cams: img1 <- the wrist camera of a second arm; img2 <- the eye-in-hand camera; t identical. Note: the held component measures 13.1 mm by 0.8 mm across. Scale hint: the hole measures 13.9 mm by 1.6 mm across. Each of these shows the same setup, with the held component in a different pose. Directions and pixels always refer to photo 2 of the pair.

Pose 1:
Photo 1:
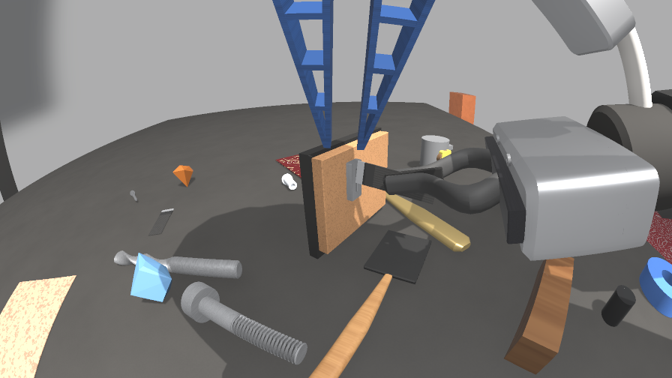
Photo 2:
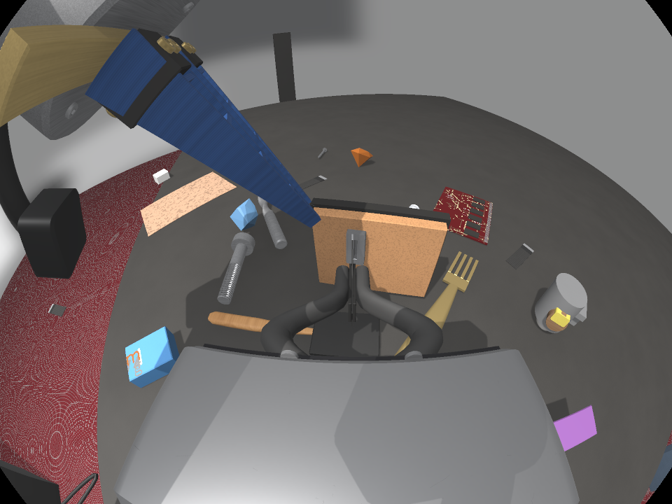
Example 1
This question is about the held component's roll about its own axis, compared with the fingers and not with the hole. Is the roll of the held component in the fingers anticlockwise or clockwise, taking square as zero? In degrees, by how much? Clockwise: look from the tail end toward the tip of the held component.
0°

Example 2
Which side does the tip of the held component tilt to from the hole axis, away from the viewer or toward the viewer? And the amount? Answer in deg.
Toward, 5°

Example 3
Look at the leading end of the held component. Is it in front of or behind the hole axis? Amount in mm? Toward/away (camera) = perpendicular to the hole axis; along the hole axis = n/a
In front, 5.7 mm
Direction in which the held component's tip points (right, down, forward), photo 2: [0.04, -0.77, 0.64]

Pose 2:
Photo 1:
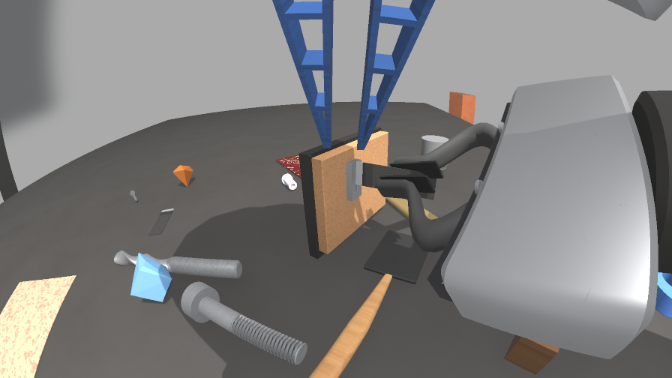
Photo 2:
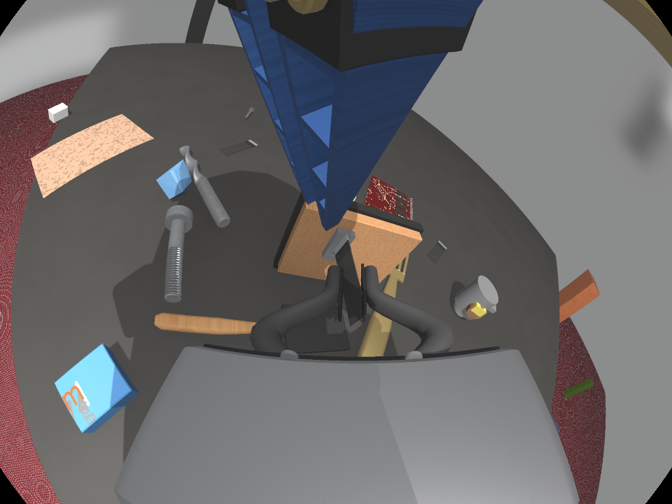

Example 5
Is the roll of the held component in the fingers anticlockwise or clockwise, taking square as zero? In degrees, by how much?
Clockwise, 32°

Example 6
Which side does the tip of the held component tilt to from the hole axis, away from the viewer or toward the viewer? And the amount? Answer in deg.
Toward, 2°

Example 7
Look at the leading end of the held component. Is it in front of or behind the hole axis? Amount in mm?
In front, 4.9 mm
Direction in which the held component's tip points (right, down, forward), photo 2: [-0.17, -0.79, 0.59]
